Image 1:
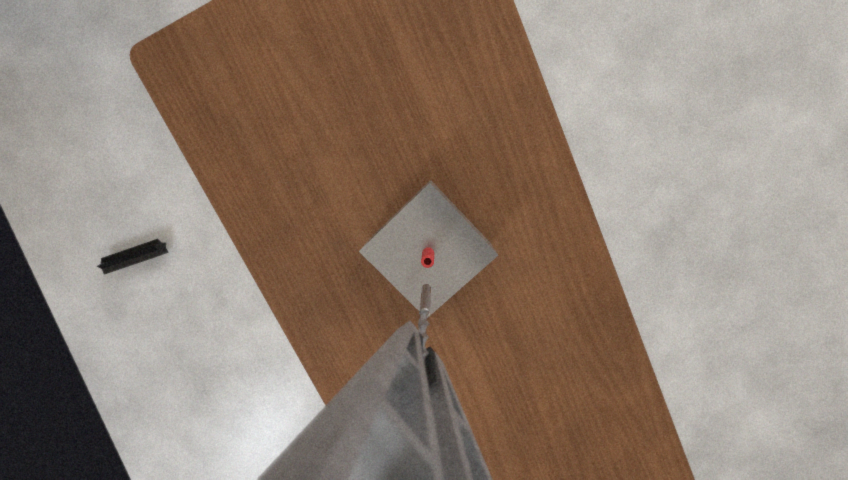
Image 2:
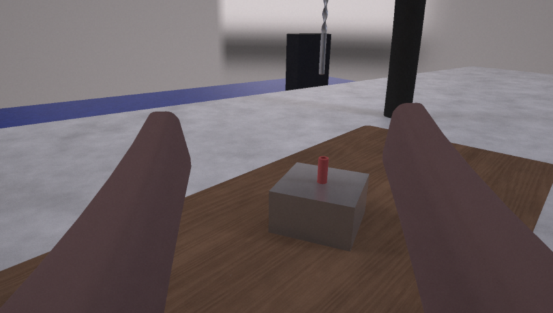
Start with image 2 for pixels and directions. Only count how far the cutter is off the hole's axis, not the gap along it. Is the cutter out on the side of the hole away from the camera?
No
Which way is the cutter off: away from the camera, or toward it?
toward
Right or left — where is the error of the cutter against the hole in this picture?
Left
